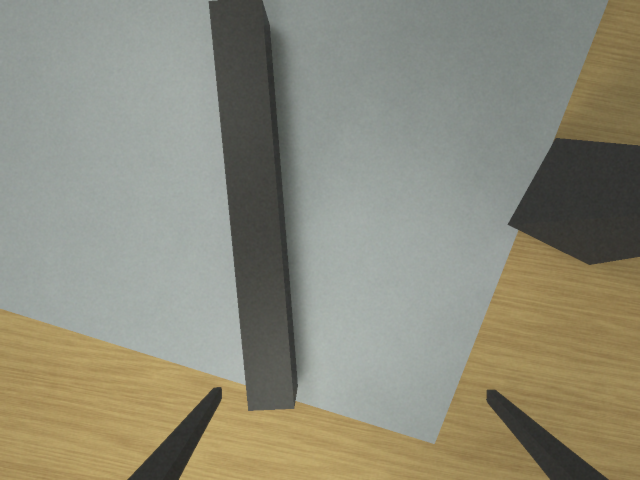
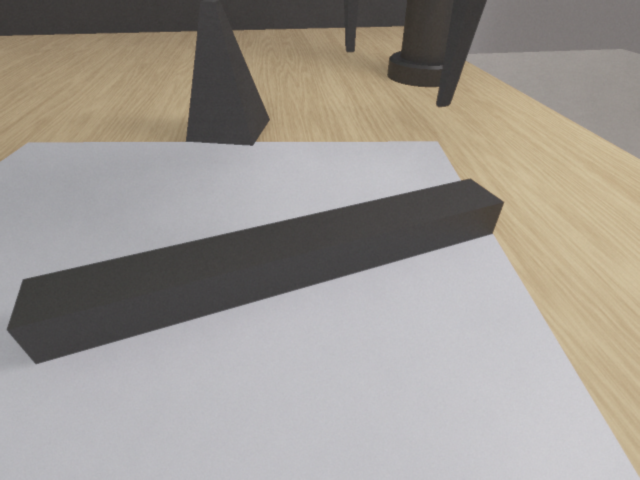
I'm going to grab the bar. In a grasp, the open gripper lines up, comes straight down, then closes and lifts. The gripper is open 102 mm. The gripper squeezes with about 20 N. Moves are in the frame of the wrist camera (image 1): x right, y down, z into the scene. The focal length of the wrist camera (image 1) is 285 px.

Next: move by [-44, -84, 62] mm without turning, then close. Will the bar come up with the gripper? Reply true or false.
true
